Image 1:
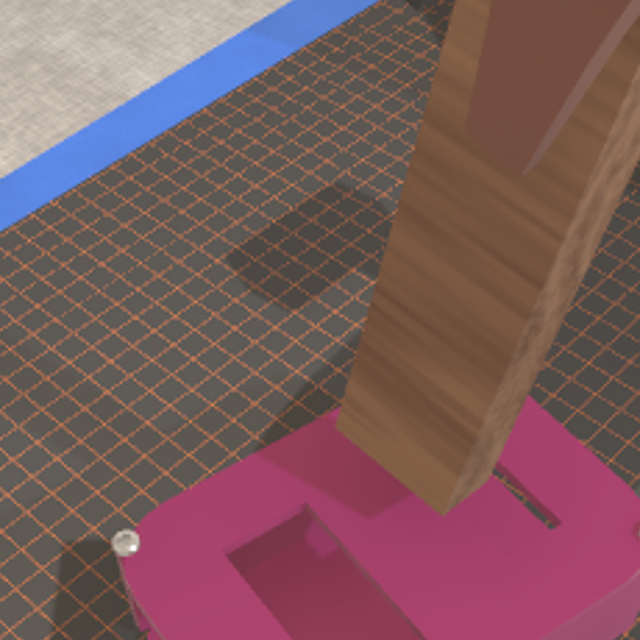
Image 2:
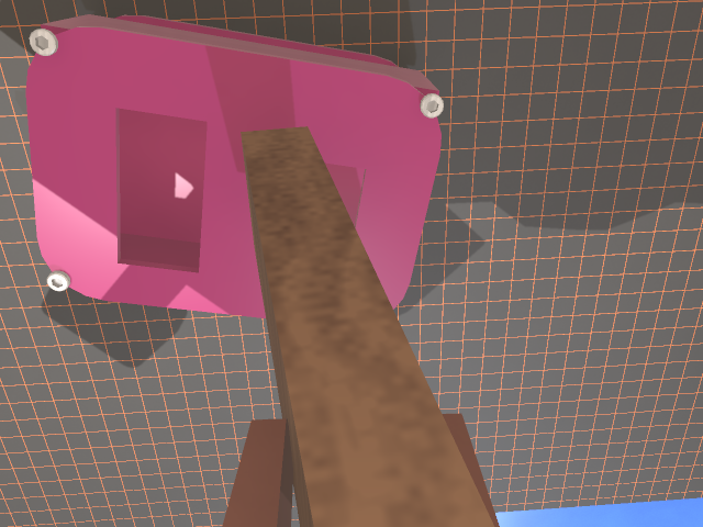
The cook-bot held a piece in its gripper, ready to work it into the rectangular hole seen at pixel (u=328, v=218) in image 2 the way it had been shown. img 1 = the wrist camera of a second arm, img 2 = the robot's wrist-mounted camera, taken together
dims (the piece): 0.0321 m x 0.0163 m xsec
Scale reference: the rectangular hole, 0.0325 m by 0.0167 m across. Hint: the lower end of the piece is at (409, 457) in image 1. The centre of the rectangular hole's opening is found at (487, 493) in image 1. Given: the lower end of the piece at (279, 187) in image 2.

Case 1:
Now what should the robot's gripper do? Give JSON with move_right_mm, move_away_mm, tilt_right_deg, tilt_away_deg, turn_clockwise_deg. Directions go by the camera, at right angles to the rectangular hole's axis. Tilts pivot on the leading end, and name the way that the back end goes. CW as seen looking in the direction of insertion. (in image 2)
{"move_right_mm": 13.8, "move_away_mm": 12.8, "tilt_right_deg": -10, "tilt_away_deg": -5, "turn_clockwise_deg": 11}
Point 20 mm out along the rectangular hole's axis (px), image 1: (499, 437)
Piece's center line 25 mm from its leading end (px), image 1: (439, 377)
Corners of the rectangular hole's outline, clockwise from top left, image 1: (416, 465), (470, 434), (562, 523), (506, 558)
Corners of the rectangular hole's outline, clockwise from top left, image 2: (306, 160), (366, 169), (347, 271), (292, 264)
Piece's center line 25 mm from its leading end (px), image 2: (292, 233)
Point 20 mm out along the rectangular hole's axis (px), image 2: (329, 248)
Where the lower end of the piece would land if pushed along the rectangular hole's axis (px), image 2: (281, 172)
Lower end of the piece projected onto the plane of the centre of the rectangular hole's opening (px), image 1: (406, 490)
